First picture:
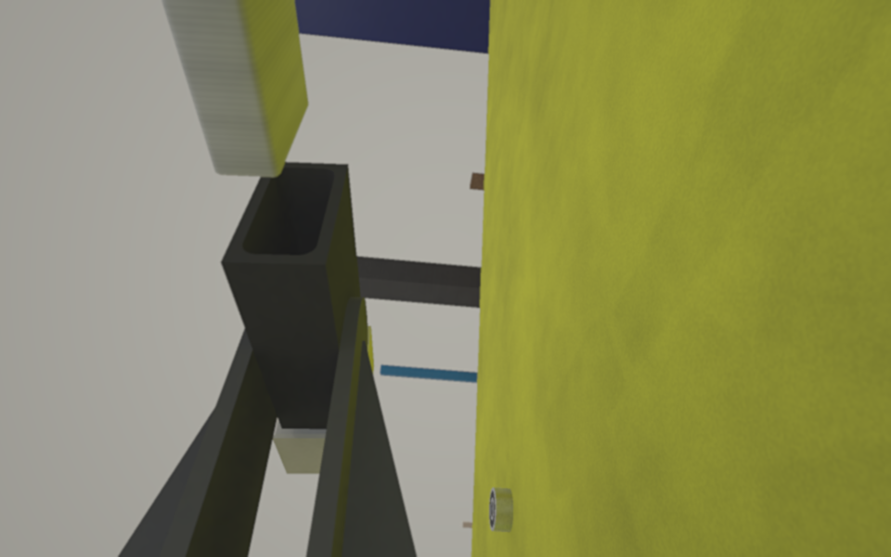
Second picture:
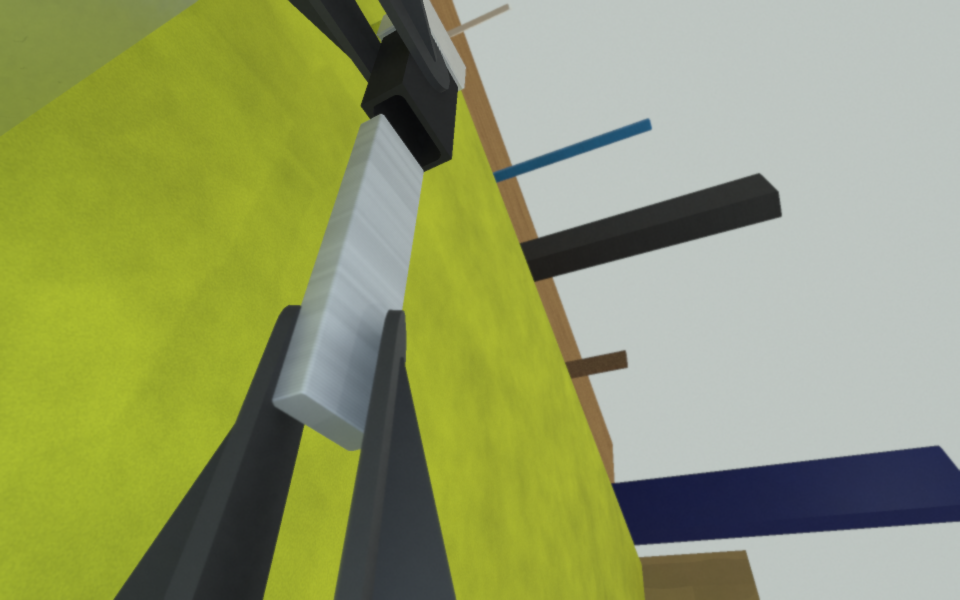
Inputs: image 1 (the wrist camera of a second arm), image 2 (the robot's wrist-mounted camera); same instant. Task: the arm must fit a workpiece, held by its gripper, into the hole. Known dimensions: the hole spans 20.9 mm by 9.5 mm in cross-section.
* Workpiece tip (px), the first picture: [267, 135]

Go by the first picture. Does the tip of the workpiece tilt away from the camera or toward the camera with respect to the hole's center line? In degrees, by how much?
0°
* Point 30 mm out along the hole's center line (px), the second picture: [393, 205]

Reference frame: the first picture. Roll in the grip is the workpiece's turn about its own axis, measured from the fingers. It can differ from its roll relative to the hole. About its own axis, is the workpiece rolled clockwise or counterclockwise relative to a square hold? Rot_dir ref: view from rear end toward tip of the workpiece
Counterclockwise
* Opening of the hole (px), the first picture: [293, 206]
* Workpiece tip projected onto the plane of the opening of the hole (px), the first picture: [286, 223]
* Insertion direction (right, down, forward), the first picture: [-0.06, 0.72, 0.69]
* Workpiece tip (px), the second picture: [393, 149]

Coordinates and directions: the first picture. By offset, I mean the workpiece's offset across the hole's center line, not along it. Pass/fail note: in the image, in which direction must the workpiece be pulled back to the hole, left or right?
Right
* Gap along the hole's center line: 12.9 mm

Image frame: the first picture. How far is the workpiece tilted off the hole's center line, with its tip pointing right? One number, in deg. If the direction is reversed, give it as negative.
0
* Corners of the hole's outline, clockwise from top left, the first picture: [275, 166], [336, 169], [314, 255], [238, 253]

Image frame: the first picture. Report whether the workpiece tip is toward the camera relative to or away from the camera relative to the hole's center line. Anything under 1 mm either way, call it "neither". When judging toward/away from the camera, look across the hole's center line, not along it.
Toward

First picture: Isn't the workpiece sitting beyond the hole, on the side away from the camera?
No
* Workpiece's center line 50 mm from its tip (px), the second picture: [356, 306]
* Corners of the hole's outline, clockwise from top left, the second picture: [369, 108], [400, 91], [443, 157], [414, 170]
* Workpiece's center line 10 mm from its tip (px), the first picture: [248, 45]
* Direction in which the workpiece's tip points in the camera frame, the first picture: [-0.07, 0.72, 0.69]
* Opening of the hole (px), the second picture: [408, 133]
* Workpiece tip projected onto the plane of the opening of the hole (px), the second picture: [399, 121]
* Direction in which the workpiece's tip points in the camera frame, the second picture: [0.02, -0.76, 0.65]

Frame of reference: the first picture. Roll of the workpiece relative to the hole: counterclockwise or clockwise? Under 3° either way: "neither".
neither
